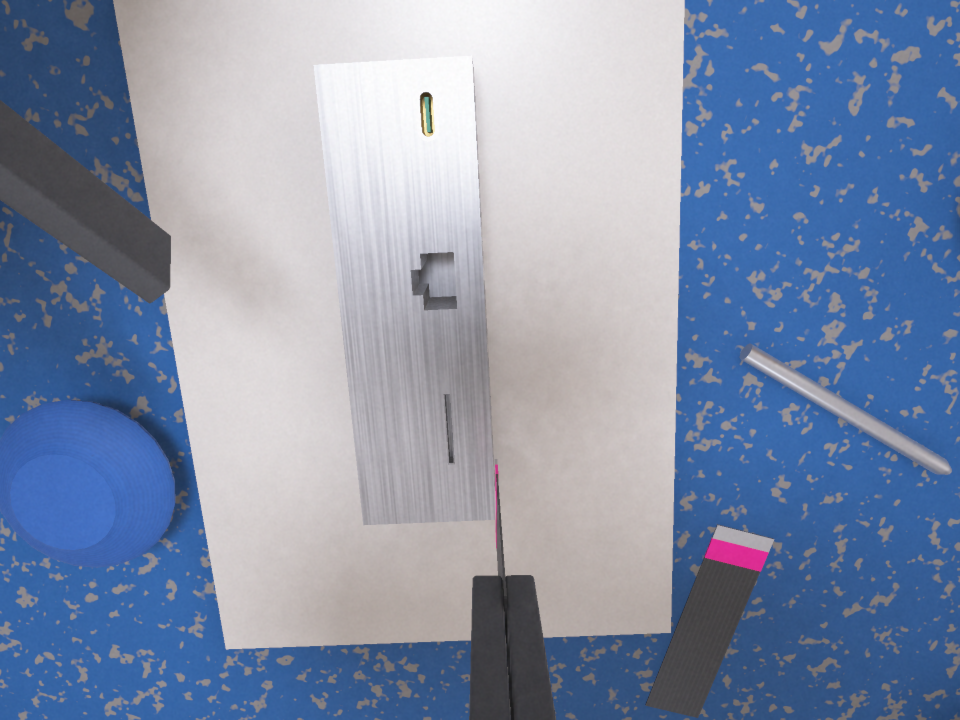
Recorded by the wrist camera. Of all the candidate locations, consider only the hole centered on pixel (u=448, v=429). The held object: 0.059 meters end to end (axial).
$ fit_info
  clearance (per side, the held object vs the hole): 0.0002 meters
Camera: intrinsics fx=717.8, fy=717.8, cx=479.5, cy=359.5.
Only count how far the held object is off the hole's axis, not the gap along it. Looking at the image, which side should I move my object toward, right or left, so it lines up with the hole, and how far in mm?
Left, 11 mm

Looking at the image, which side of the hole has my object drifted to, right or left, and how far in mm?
Right, 11 mm

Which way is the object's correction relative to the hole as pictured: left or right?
Left

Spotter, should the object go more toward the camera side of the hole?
Yes

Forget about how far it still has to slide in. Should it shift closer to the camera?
Yes

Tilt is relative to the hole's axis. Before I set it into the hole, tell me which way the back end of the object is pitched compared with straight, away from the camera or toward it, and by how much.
Toward the camera by 6°

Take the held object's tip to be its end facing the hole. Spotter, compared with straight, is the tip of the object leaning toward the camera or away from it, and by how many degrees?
Away from the camera, 6°

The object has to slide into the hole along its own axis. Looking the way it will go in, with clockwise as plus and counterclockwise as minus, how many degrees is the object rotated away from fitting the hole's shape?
+3°

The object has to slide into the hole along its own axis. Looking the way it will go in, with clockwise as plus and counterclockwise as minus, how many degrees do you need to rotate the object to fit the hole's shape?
-3°

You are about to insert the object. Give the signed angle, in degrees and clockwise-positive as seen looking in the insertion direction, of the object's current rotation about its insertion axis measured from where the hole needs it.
+3°
